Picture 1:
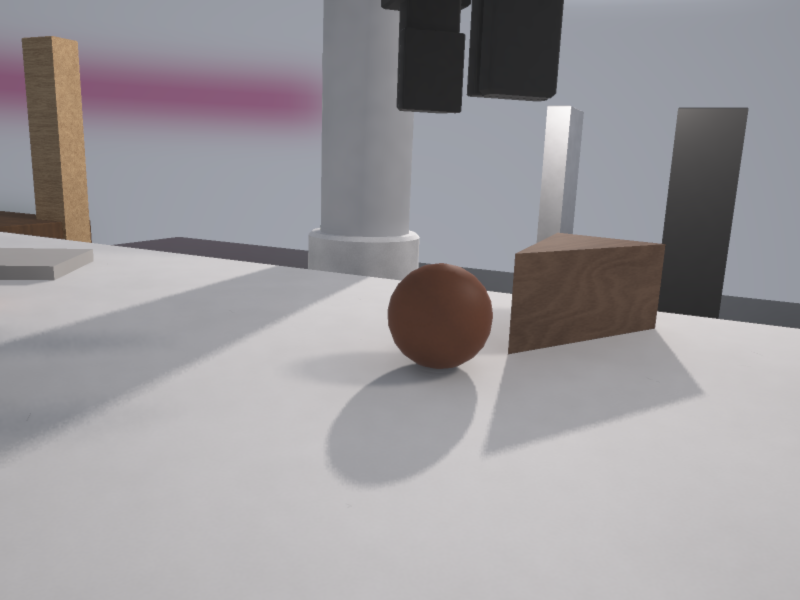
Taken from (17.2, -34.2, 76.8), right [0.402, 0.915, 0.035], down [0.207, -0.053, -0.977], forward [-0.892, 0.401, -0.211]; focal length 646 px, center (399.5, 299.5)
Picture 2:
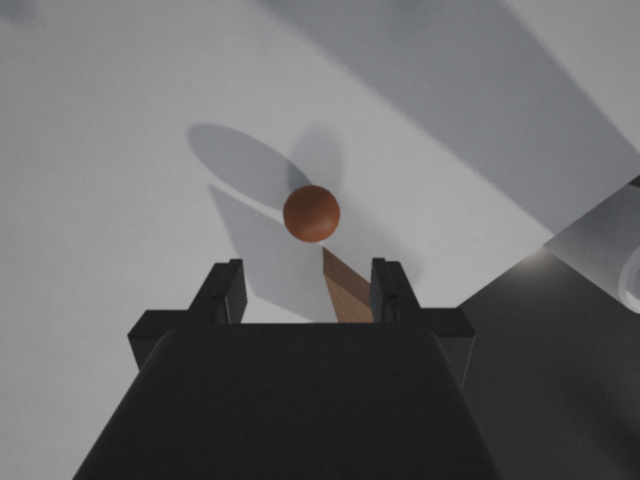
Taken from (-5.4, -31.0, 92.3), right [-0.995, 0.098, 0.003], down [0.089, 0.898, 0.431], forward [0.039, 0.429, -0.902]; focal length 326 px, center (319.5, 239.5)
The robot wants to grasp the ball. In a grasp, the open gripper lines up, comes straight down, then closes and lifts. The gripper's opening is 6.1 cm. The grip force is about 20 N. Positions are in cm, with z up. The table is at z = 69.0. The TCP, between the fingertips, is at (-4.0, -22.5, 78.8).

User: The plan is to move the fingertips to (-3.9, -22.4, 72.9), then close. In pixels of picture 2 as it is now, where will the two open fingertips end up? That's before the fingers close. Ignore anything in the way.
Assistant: (261, 233) and (354, 233)

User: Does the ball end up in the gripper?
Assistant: No

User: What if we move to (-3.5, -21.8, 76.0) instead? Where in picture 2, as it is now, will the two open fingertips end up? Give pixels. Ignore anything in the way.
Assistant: (248, 265) and (354, 264)

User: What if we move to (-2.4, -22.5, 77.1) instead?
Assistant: (222, 266) and (335, 265)

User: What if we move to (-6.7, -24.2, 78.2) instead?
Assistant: (294, 239) and (422, 238)

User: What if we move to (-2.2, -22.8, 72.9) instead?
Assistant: (235, 230) and (329, 229)
